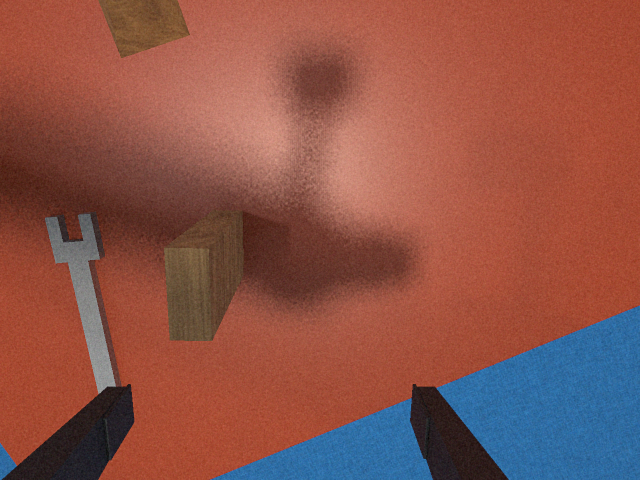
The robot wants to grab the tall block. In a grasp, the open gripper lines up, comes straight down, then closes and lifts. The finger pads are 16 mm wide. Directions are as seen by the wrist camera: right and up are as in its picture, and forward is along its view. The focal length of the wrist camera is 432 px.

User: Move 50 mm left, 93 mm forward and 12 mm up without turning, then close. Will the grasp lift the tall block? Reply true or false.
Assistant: false

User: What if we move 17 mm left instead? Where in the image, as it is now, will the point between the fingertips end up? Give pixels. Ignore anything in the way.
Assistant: (229, 403)

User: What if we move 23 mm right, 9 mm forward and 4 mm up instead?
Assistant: (332, 385)

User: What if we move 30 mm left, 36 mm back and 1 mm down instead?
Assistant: (160, 452)

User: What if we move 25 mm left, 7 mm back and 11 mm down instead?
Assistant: (202, 439)

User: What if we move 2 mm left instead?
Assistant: (267, 402)

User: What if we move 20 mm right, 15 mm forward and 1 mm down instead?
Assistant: (324, 390)

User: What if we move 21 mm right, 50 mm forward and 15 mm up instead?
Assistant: (326, 334)
